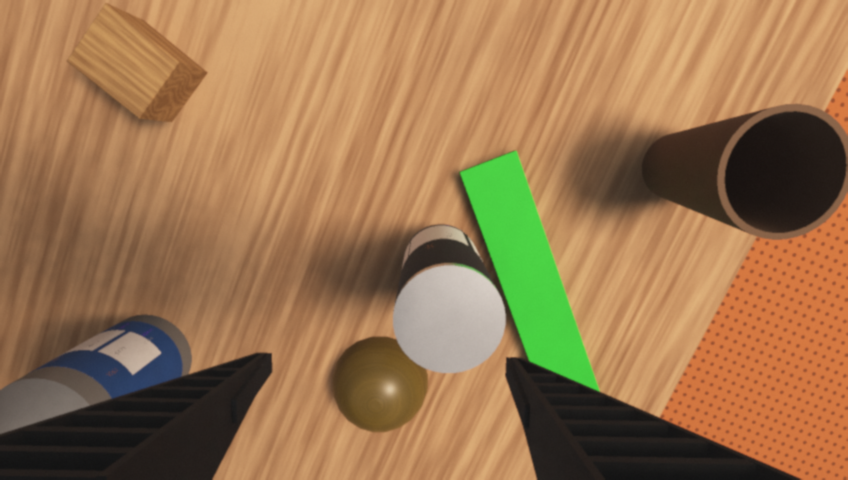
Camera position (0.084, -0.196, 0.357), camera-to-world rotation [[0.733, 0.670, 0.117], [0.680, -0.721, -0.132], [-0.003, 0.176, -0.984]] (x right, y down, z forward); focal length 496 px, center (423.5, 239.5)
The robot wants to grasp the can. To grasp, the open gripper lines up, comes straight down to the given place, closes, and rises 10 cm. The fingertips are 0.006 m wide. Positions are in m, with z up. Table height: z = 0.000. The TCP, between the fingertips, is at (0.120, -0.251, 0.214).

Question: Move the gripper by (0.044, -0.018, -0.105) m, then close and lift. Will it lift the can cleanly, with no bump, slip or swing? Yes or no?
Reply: No

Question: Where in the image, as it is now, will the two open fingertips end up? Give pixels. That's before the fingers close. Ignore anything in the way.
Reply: (375, 355) and (510, 357)

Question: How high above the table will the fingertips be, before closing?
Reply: 0.109 m

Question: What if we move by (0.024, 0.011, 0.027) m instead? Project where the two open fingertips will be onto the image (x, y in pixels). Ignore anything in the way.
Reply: (341, 439) and (622, 444)

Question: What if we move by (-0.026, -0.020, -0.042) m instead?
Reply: (220, 310) and (403, 314)

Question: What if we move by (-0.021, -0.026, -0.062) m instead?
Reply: (240, 312) and (404, 315)
